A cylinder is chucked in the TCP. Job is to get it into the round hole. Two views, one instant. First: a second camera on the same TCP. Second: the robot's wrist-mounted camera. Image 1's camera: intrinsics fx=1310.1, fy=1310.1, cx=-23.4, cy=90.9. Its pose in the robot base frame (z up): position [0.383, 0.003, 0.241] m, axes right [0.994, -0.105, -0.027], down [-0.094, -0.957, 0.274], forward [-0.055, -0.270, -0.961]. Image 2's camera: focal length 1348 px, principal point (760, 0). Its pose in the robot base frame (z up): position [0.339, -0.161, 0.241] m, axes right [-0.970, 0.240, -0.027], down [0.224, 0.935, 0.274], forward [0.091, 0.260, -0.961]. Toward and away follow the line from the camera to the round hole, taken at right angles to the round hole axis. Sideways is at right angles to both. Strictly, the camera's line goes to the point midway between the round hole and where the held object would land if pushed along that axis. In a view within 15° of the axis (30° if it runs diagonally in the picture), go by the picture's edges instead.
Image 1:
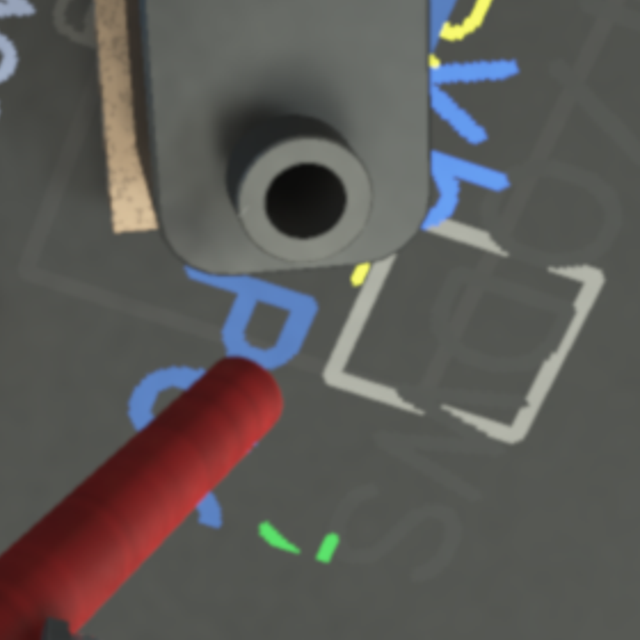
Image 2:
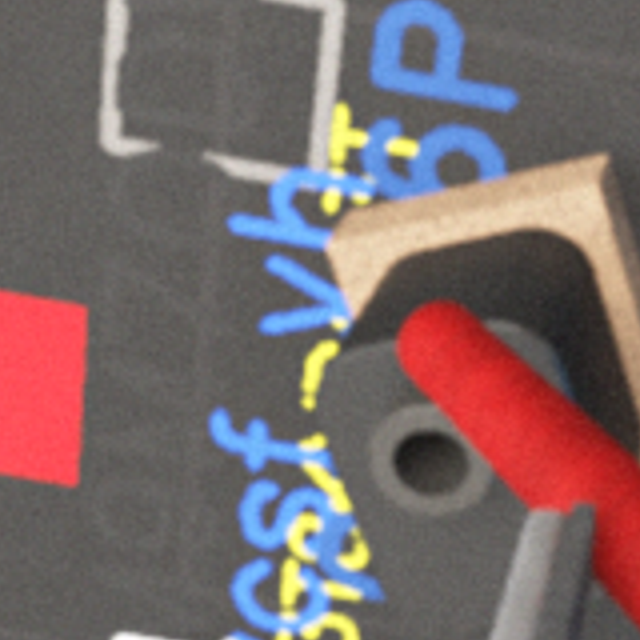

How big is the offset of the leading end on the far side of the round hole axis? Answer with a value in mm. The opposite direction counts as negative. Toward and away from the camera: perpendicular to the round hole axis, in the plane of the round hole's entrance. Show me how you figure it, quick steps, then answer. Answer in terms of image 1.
Image 1: leading end at (244, 393), round hole at (305, 201)
Image 2: leading end at (438, 341), round hole at (430, 463)
Let g be the gap along the axis, d the offset away from image 1's camera, and s the offset to the right in image 1
s ≈ -17.4 mm
In image 1 it looks 17.6 mm out along the axis: 0.41 g + 0.91 d + 0.11 s = 17.6
In image 2 it looks -13.9 mm out along the axis: 0.61 g - 0.43 d + 0.67 s = -13.9
Solving: g = 8.7 mm, d = 17.5 mm
Answer: 17.5
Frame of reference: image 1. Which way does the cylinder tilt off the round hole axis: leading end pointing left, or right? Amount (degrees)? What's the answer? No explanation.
32 degrees right
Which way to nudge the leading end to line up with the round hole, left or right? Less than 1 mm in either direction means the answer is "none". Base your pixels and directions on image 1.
Right
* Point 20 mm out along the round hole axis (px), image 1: (342, 262)
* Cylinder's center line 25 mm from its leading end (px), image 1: (149, 485)
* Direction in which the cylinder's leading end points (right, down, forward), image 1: [0.59, -0.25, 0.77]
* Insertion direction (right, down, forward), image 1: [0.03, -0.27, 0.96]
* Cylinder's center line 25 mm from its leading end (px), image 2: (513, 415)
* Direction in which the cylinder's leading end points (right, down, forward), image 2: [-0.54, -0.13, 0.83]
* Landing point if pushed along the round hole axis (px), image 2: (454, 307)
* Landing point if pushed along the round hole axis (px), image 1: (233, 361)
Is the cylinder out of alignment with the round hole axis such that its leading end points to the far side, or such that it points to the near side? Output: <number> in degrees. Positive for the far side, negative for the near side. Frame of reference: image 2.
22
